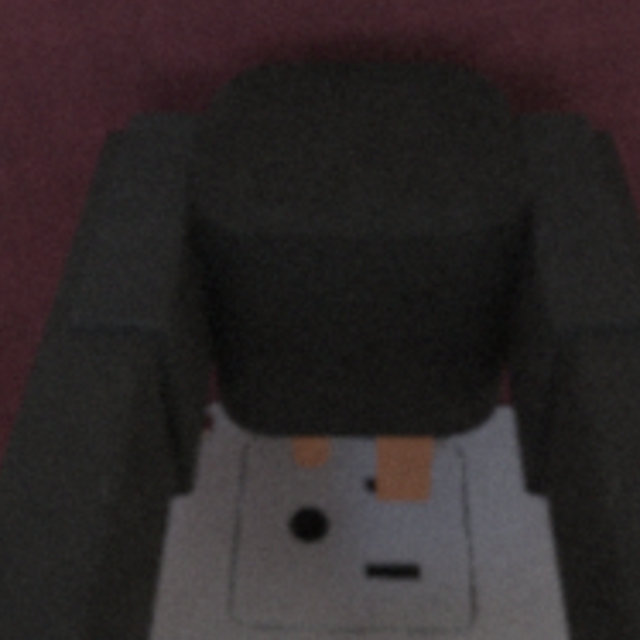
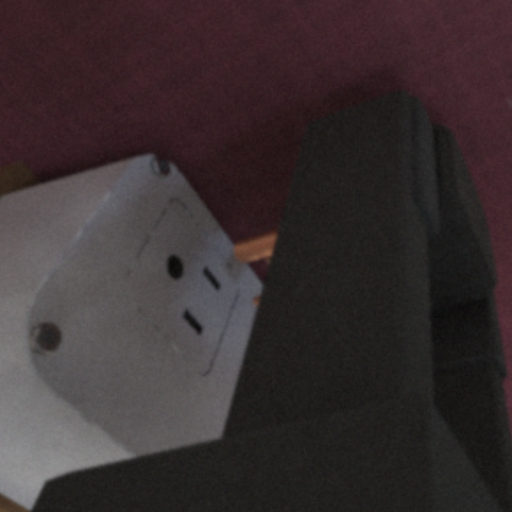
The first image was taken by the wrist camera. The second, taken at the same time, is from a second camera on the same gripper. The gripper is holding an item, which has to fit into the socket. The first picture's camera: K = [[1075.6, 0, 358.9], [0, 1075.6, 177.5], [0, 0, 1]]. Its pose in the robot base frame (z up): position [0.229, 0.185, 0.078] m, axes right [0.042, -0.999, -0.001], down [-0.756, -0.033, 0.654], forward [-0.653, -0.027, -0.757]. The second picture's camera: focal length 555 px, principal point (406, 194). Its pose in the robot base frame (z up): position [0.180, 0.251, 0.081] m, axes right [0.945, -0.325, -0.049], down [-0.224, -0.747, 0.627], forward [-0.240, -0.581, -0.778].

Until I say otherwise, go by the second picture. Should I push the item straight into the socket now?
No. Tilt the item's rear end 4° down in the image, pivoting on its tip. Then guide it straight in.
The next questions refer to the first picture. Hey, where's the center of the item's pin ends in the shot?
(359, 454)
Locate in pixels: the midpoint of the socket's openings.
(353, 525)
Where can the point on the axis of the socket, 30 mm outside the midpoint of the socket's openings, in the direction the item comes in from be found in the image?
(363, 383)
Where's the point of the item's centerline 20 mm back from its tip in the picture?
(359, 342)
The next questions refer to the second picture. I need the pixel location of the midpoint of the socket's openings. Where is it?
(190, 285)
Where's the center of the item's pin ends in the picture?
(253, 271)
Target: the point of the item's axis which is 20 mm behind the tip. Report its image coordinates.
(337, 246)
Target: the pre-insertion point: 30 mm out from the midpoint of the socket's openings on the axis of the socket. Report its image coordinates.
(313, 258)
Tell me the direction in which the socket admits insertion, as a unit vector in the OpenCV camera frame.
[-0.94, 0.22, 0.24]
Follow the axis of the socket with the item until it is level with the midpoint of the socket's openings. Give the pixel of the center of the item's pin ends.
(191, 284)
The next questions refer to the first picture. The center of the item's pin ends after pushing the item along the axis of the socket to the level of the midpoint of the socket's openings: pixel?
(354, 524)
